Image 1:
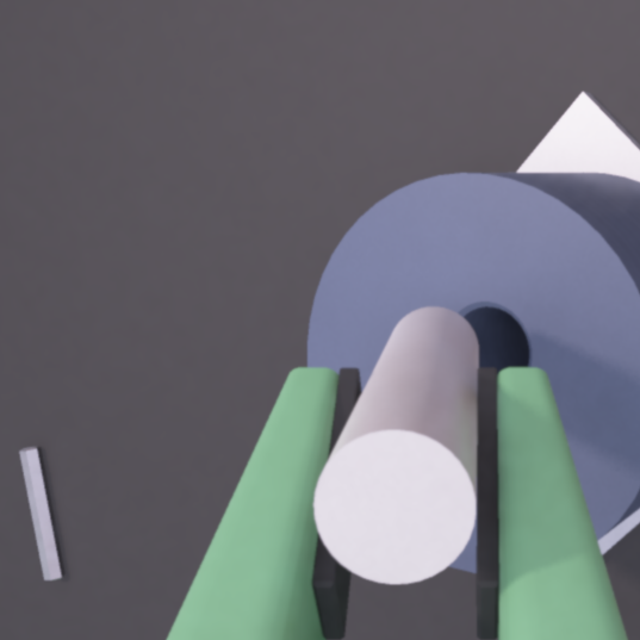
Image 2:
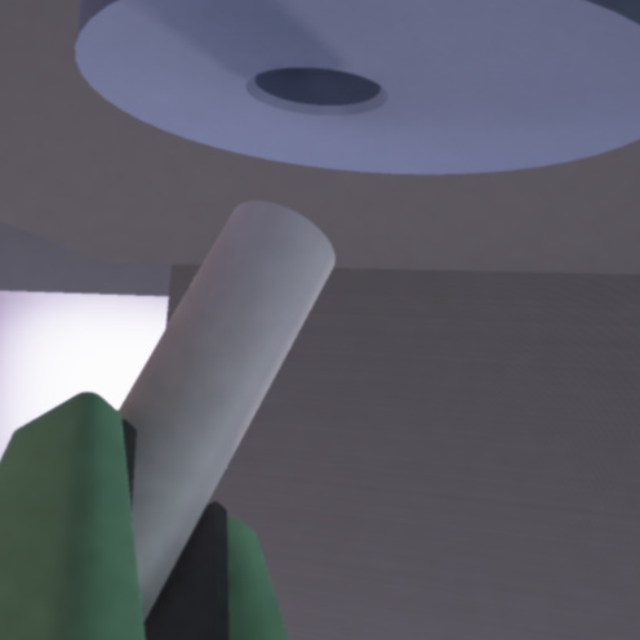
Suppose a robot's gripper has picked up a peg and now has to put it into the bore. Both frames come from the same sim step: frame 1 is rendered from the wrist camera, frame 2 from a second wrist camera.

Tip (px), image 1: (433, 351)
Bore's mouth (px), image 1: (487, 351)
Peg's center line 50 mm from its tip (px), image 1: (414, 429)
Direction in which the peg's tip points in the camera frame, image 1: [0.00, -0.20, 0.98]
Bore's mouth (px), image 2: (316, 92)
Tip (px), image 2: (282, 240)
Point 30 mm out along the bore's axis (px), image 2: (291, 326)
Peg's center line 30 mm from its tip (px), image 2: (176, 430)
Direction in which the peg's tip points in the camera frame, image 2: [0.45, -0.83, 0.33]
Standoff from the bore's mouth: 18.8 mm
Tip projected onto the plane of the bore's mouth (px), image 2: (297, 96)
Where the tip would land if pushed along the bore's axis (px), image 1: (489, 335)
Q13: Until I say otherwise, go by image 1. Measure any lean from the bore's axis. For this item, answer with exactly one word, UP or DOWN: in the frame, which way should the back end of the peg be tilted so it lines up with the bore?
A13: UP
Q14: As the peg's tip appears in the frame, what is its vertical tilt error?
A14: Tip tilted up
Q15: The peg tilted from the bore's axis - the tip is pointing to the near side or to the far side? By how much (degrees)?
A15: Far side, 27.7°
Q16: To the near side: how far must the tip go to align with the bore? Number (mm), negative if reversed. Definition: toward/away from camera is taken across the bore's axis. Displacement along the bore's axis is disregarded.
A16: -1.3
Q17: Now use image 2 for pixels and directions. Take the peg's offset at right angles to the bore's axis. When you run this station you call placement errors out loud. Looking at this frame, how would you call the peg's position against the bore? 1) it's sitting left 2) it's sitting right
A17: 1
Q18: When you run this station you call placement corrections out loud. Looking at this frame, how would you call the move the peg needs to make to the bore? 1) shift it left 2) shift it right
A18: 2
